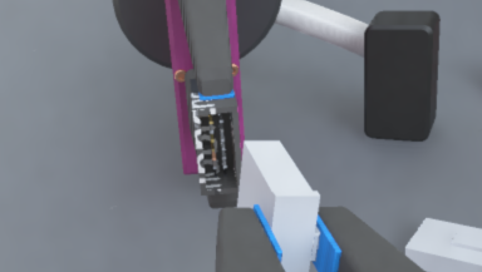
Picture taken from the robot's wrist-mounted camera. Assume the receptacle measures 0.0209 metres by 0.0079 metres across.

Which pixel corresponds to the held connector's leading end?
[256, 183]

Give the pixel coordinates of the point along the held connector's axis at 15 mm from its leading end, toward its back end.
[274, 217]

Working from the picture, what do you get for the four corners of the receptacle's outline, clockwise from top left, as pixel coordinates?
[199, 115], [232, 111], [237, 187], [206, 190]

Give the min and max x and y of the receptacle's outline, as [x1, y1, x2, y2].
[199, 111, 237, 190]

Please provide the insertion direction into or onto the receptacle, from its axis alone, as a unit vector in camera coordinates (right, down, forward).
[0.11, -0.43, 0.89]

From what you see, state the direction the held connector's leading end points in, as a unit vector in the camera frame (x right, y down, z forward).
[-0.01, -0.42, 0.91]

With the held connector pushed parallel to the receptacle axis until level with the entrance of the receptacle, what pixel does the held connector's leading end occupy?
[245, 136]

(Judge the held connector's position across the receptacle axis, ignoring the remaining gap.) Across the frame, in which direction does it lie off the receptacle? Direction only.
right

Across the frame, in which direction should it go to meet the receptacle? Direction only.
left

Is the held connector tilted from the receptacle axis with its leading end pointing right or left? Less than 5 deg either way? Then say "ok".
left

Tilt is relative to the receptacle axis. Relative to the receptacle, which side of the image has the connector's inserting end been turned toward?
Left

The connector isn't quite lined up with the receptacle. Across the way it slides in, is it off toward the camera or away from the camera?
toward

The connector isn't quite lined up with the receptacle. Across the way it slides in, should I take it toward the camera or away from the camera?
away

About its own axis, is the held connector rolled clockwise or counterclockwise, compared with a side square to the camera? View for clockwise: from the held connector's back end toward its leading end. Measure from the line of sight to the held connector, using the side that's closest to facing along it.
clockwise

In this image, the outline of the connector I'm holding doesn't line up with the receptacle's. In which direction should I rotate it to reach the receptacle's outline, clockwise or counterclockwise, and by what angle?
Counterclockwise, 9°.

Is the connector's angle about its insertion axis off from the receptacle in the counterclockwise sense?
No.
